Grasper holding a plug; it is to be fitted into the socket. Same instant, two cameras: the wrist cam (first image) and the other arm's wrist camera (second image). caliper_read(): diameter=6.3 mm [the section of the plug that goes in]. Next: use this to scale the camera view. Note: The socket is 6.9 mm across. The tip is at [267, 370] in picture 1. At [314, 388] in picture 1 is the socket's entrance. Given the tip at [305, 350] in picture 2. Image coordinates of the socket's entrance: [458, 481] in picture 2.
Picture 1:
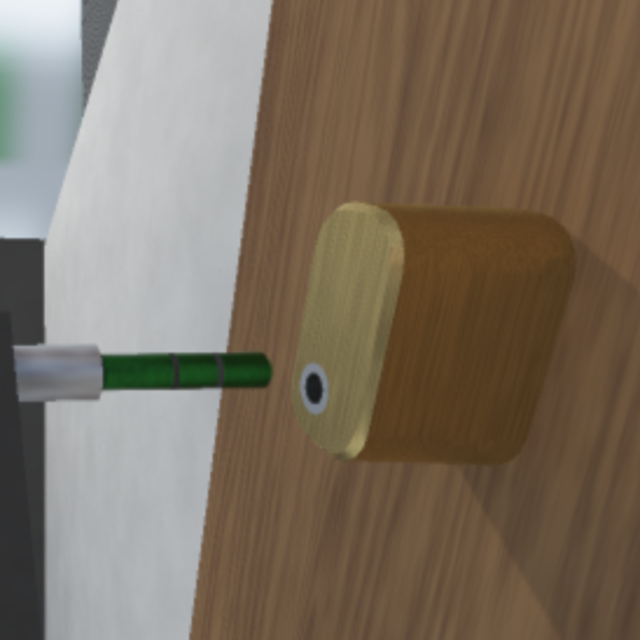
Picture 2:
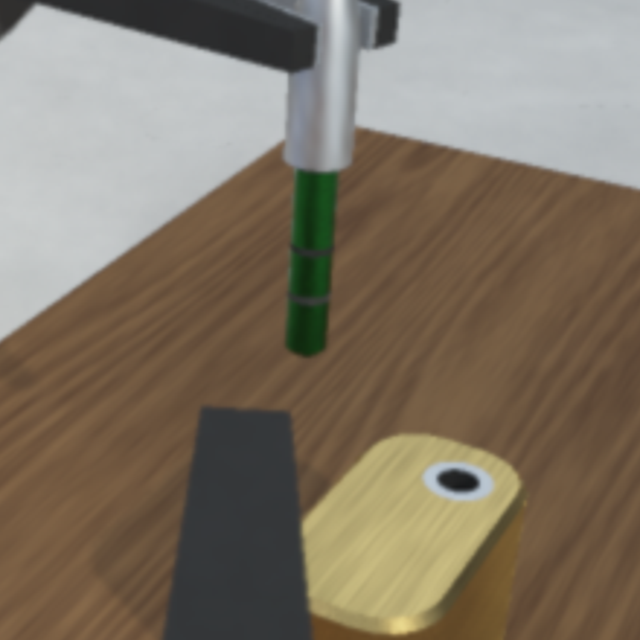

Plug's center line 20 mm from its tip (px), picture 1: [153, 371]
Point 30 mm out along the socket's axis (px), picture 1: [175, 384]
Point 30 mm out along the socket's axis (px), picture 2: [482, 310]
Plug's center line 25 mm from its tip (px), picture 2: [315, 192]
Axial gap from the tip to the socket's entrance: 22.3 mm
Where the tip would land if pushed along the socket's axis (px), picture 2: [294, 475]
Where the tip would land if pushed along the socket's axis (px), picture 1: [394, 374]
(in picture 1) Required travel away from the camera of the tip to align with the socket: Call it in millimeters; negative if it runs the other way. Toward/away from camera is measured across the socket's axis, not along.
25.4
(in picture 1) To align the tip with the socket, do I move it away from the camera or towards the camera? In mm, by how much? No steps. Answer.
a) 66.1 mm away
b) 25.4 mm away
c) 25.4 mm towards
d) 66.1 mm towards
b
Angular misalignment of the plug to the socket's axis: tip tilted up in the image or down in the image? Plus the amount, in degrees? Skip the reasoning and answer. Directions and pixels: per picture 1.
2 degrees up
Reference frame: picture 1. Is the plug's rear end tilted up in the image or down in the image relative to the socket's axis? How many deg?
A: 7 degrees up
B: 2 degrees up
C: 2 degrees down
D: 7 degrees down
C
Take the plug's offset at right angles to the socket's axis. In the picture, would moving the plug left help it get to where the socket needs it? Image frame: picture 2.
No
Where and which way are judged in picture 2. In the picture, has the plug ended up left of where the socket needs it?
Yes
